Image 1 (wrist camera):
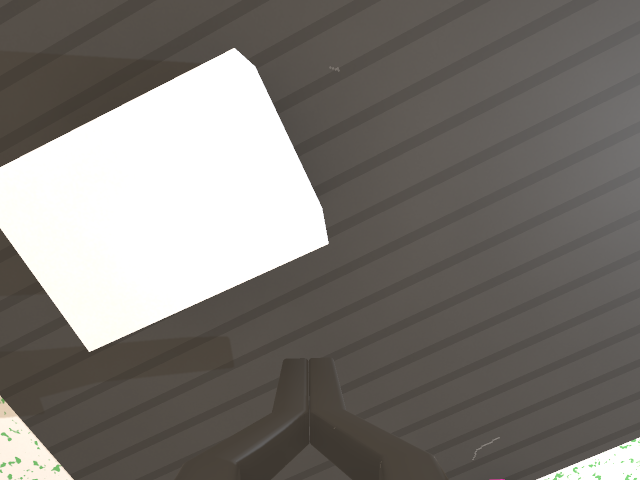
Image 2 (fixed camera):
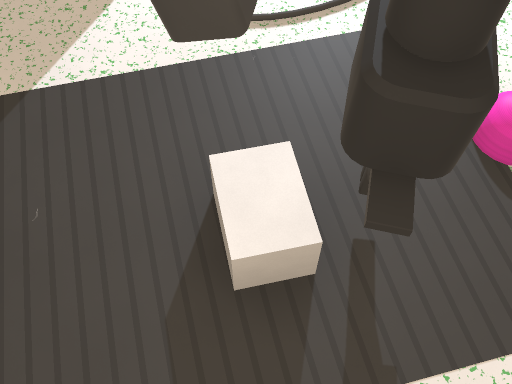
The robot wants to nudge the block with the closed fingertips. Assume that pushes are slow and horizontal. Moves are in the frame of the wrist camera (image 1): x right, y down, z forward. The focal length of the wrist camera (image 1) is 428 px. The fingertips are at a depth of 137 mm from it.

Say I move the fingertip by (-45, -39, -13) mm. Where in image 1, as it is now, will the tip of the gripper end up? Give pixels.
(150, 254)

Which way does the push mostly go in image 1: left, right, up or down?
left

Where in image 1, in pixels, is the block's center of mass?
(178, 198)

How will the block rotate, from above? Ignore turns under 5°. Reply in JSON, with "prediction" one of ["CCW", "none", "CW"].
{"prediction": "CW"}

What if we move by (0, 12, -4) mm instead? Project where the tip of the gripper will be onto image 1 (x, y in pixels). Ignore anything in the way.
(308, 415)

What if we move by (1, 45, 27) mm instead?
(313, 470)

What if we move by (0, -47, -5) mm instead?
(308, 227)
